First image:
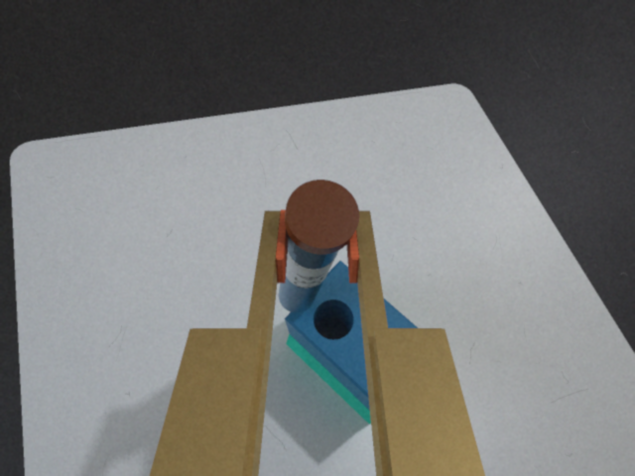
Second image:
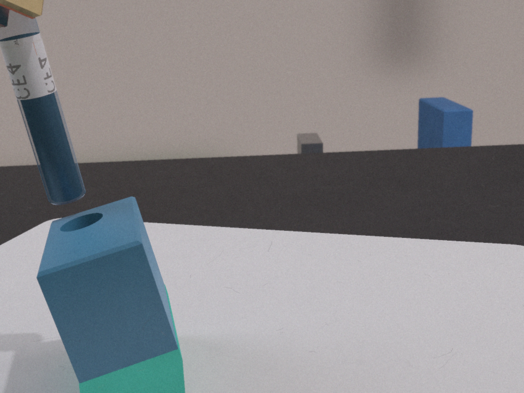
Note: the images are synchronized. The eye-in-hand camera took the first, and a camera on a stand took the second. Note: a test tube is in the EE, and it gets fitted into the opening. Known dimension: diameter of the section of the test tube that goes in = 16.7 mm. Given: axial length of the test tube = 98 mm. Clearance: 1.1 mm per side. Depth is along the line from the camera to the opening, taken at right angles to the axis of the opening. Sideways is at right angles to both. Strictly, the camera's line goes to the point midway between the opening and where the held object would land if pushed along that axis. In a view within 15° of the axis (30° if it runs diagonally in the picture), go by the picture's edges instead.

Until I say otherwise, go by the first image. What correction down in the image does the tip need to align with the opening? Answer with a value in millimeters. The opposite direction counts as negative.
9.7
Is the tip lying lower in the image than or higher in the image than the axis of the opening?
Higher
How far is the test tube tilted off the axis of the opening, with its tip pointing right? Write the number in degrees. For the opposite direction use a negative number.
-6
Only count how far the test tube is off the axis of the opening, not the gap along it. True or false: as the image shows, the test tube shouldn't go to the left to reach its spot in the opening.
True
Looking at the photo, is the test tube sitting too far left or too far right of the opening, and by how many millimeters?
Too far left, 17.0 mm
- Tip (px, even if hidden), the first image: (296, 295)
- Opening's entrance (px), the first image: (333, 319)
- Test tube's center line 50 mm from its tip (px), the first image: (306, 264)
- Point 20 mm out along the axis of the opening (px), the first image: (334, 310)
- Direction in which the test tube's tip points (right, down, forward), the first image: [-0.11, 0.34, 0.93]
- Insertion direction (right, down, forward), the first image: [0.00, 0.35, 0.94]
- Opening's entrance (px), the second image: (81, 222)
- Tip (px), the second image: (67, 197)
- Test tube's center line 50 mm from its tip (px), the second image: (35, 90)
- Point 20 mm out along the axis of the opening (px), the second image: (65, 179)
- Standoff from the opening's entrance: 7.4 mm
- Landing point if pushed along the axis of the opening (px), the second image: (73, 212)
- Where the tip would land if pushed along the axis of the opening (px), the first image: (297, 299)
